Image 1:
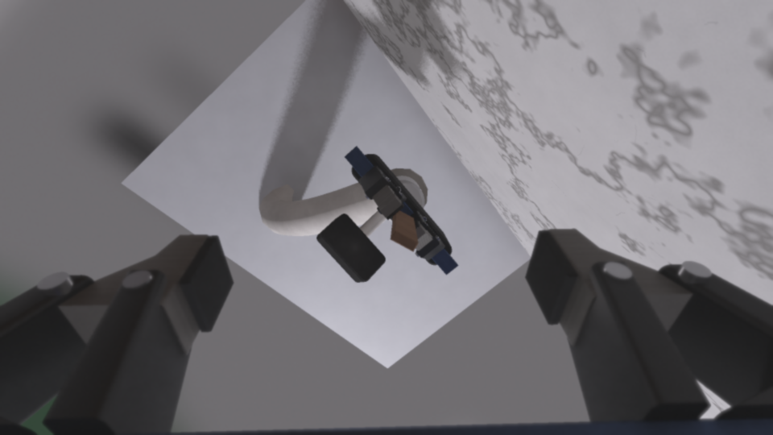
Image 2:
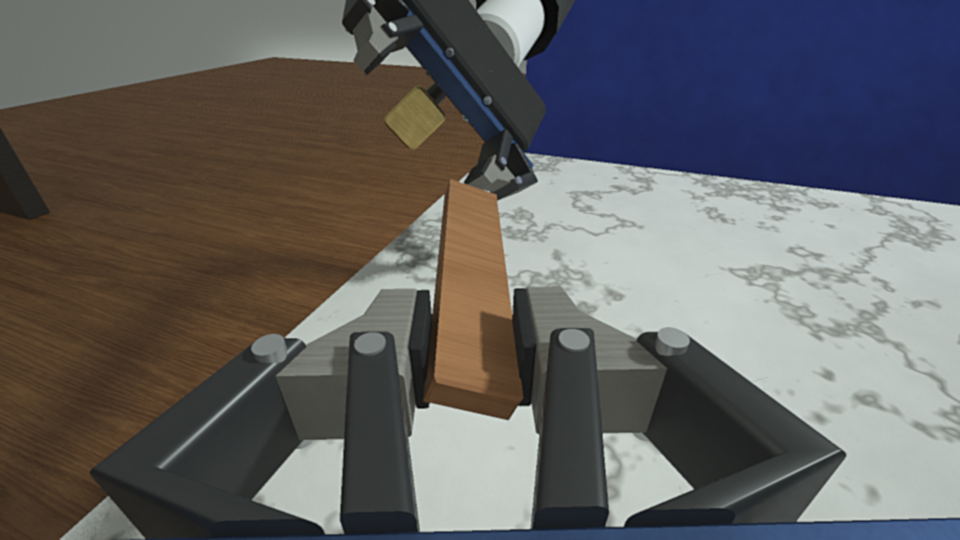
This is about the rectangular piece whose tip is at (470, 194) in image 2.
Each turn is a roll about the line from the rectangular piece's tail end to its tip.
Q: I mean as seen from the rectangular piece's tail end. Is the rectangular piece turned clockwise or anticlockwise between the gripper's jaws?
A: Clockwise
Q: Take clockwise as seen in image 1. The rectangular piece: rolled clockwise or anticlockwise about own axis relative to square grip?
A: Anticlockwise
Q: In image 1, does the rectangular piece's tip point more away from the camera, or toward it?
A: Toward
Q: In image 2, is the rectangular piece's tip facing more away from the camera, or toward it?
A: Away
